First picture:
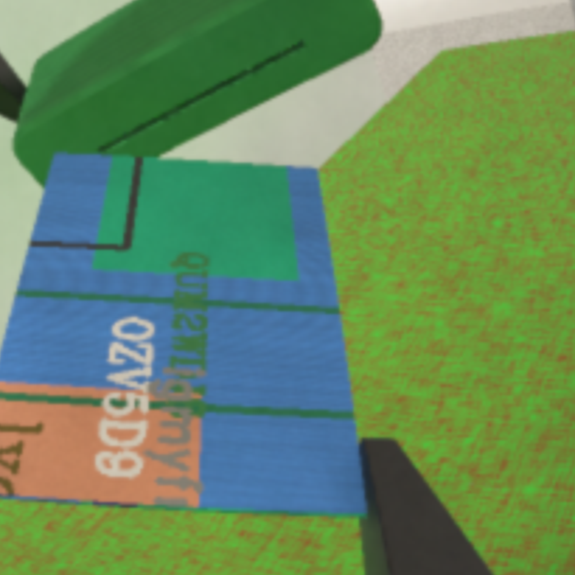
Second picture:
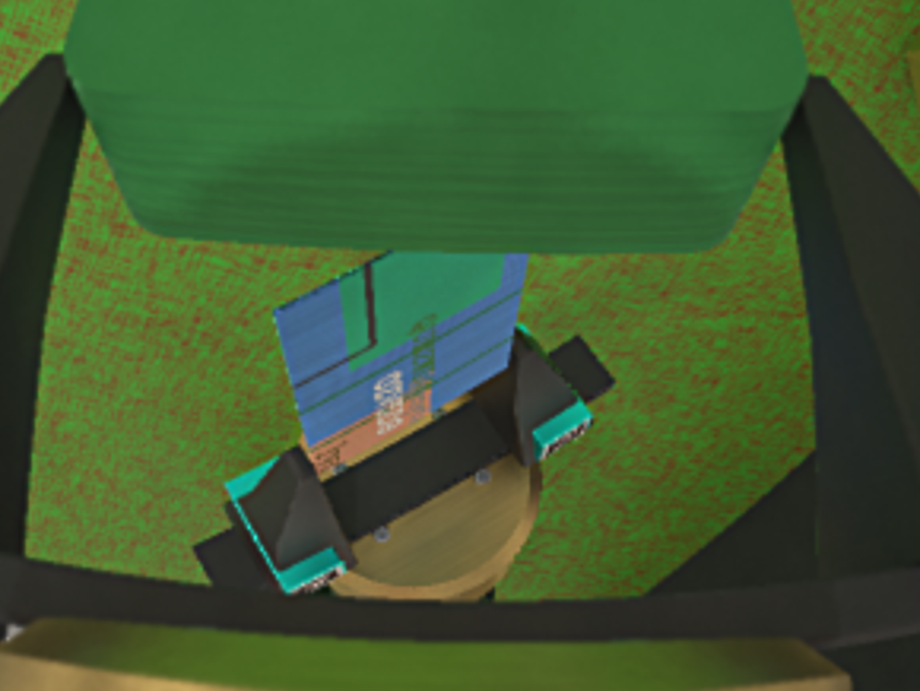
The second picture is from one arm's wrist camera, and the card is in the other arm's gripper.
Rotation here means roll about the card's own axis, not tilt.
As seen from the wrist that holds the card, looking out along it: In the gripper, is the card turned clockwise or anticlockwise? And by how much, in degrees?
Clockwise, 1°

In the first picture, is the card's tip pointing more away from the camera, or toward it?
Away
